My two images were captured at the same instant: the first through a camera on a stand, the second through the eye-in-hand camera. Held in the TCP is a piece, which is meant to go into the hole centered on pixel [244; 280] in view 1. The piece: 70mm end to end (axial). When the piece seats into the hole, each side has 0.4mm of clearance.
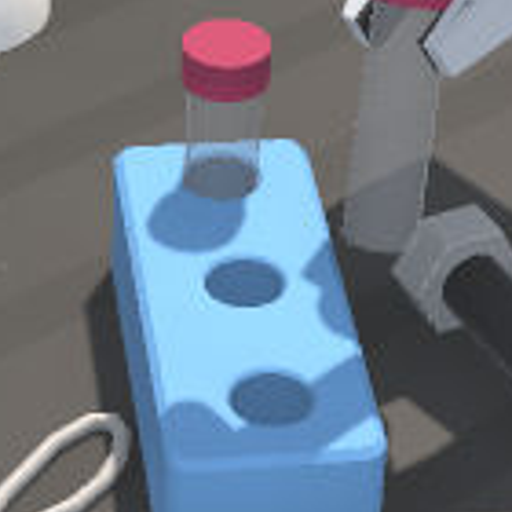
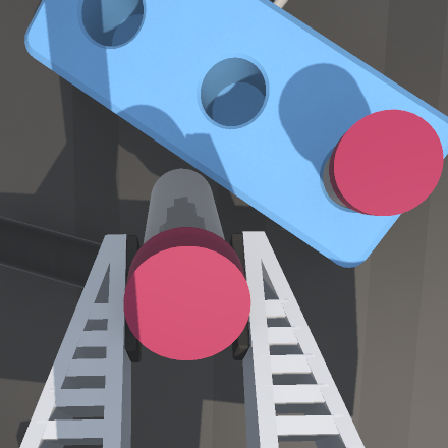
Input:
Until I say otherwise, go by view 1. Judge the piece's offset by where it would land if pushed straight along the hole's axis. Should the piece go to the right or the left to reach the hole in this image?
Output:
The left

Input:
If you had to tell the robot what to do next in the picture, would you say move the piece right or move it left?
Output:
I'd say move it left.

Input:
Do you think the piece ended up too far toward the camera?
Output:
No

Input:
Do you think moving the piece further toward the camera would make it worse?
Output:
No

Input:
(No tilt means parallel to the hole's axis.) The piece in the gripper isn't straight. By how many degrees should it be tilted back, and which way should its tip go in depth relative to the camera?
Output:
18°, tip away from the camera

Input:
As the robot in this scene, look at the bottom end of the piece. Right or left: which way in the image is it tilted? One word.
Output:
left
